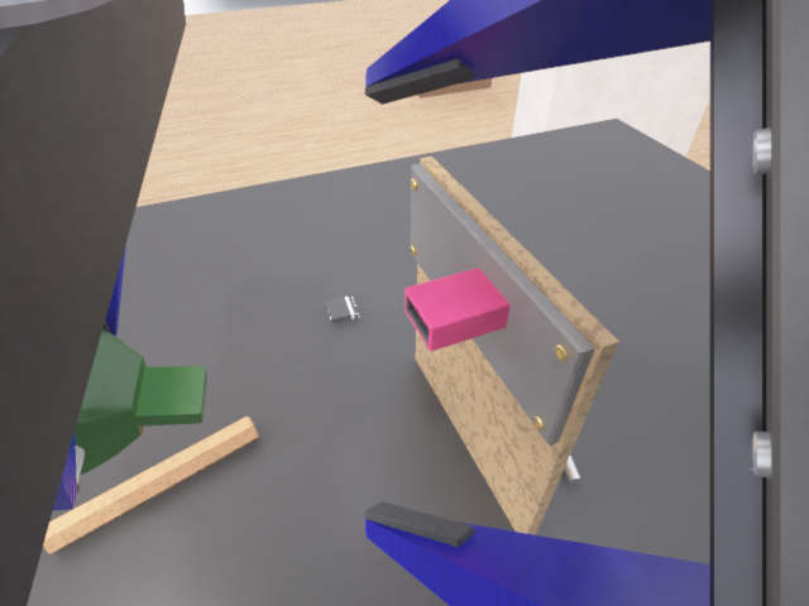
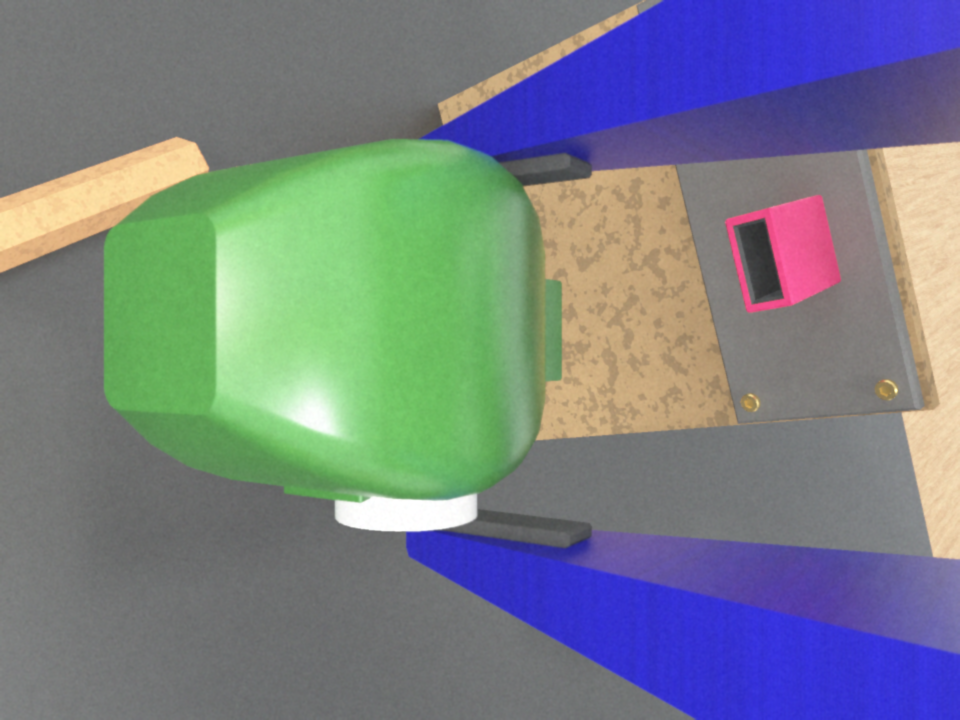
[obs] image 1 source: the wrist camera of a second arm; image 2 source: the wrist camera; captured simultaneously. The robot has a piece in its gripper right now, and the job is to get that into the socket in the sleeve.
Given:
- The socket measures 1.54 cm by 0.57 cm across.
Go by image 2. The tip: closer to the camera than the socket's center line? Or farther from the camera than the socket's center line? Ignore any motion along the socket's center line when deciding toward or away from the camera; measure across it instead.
farther
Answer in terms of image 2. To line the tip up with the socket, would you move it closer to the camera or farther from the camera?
closer
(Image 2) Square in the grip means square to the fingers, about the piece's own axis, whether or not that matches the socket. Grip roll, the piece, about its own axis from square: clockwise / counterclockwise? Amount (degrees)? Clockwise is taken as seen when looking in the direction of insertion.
0°
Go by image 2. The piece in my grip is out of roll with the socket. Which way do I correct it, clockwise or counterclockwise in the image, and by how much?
Counterclockwise, by 9°.
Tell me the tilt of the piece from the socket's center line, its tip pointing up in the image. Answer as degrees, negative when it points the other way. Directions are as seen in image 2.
-10
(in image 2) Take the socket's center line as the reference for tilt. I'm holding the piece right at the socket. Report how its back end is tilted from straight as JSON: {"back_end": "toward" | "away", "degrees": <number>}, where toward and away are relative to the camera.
{"back_end": "toward", "degrees": 13}
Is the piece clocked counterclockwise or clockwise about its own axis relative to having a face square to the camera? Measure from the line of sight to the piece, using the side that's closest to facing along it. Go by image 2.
counterclockwise
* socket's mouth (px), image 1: (417, 319)
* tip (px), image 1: (204, 394)
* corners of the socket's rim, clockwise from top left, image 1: (407, 297), (428, 329), (427, 342), (407, 310)
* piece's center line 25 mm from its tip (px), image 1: (103, 397)
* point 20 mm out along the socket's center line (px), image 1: (355, 337)
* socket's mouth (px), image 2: (758, 261)
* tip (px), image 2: (547, 331)
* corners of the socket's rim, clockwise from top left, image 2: (736, 228), (762, 221), (780, 296), (753, 300)
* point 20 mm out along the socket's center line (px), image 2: (711, 278)
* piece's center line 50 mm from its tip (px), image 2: (316, 322)
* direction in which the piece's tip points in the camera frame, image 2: [0.56, 0.00, 0.83]
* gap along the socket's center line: 0.0646 m
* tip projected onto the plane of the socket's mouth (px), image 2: (736, 264)
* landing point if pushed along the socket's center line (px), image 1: (416, 329)
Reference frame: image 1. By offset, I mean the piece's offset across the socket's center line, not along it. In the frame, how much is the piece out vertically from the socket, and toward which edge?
2.8 mm, toward the bottom edge
